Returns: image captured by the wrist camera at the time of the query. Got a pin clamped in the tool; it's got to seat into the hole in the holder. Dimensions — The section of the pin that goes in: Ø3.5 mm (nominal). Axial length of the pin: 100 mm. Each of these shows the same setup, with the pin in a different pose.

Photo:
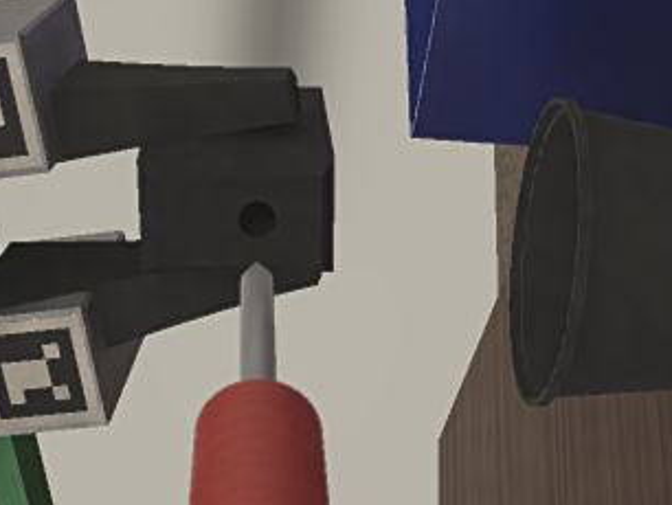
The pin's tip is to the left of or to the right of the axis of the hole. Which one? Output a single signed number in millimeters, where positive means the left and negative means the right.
0
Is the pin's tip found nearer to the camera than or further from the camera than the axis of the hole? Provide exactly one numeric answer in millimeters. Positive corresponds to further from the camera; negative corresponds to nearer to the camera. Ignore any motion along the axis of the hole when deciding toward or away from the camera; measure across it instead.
0
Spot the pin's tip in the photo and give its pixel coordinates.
(257, 264)
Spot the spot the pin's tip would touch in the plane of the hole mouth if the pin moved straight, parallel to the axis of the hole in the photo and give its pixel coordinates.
(256, 221)

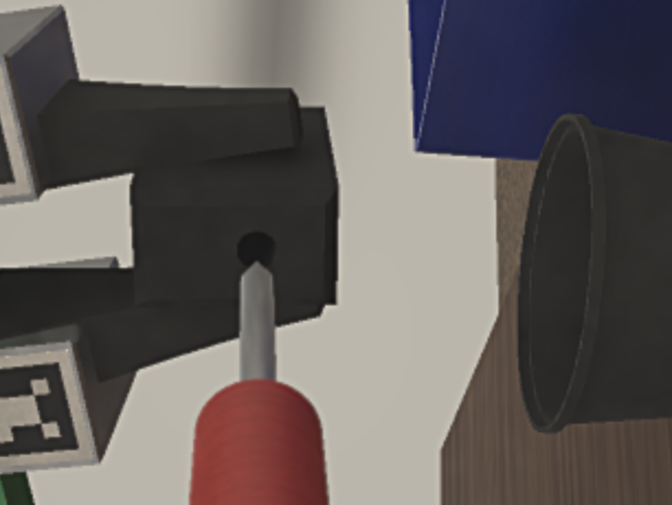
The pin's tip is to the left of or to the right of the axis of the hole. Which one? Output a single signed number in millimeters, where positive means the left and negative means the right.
0
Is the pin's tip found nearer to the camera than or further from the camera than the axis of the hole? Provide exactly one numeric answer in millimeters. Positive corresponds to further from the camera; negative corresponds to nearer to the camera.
0
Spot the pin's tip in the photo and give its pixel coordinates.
(257, 264)
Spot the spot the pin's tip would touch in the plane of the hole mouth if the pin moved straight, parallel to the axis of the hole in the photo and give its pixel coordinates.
(256, 250)

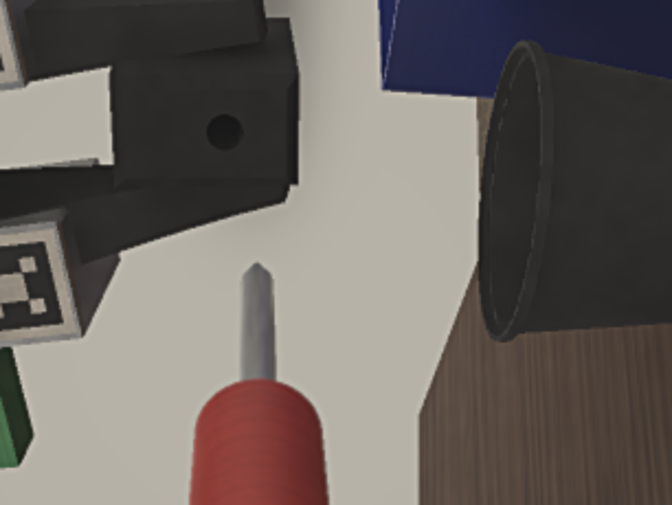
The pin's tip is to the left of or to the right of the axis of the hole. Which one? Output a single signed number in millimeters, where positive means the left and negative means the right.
-4
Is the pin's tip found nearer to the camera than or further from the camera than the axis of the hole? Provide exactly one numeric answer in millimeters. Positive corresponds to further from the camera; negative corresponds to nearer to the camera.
8
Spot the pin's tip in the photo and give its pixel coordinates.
(257, 264)
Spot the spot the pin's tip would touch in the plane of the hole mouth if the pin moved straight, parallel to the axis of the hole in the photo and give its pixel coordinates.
(254, 193)

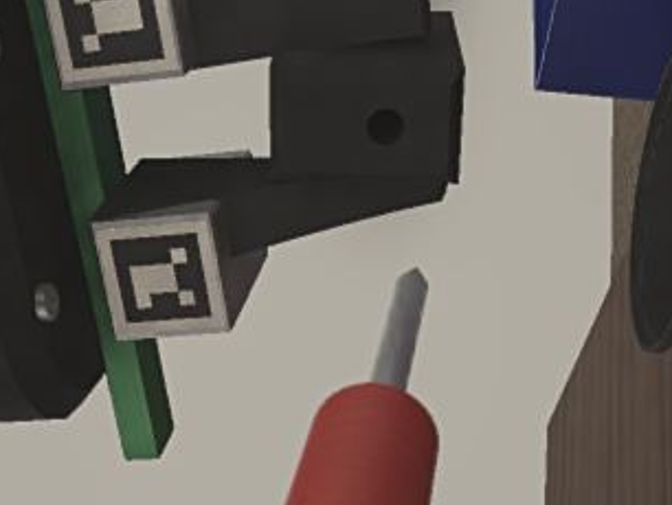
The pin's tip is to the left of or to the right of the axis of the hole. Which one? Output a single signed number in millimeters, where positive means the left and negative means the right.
-3
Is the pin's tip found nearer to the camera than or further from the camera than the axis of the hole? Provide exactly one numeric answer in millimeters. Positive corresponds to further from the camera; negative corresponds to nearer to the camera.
10
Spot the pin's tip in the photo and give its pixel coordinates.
(416, 269)
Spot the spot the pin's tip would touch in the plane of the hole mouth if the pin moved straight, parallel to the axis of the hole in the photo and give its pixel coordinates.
(412, 204)

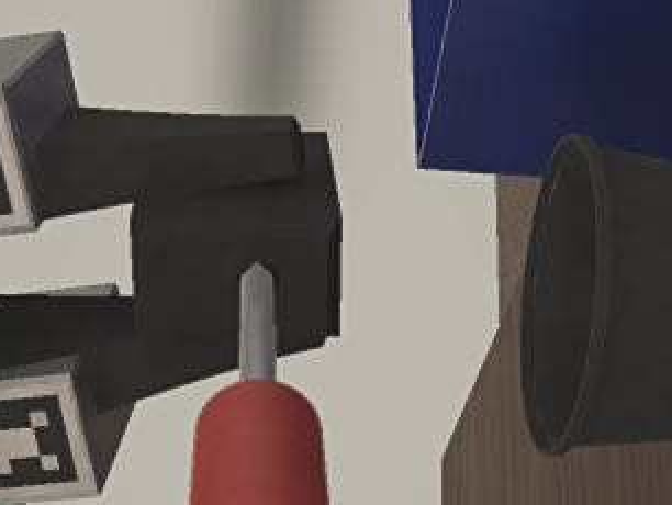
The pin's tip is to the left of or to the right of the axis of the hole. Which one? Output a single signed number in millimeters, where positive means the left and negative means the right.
0
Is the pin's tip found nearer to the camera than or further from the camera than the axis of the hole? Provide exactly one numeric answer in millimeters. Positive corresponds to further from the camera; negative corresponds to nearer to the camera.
-2
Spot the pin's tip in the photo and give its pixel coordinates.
(257, 264)
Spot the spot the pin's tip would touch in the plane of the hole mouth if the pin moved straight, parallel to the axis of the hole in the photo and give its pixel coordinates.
(257, 262)

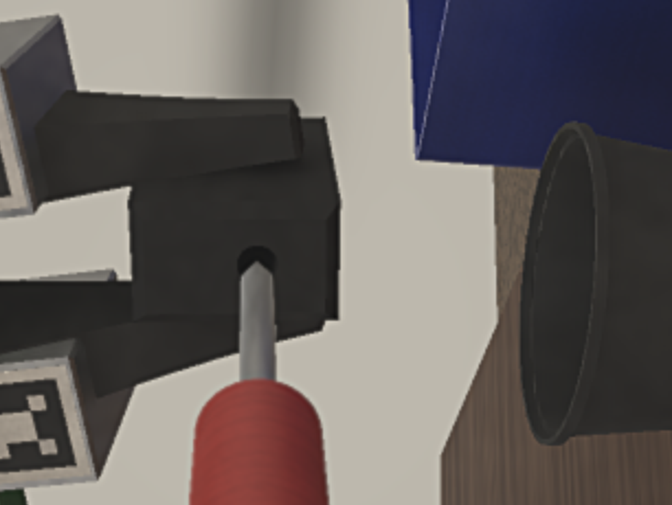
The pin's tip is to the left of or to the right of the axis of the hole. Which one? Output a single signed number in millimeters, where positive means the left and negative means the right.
0
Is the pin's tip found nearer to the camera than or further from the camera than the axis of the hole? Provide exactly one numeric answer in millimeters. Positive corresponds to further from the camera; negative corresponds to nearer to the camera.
-1
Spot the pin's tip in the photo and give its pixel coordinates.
(257, 264)
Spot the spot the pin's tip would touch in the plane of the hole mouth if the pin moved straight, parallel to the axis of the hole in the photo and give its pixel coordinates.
(256, 260)
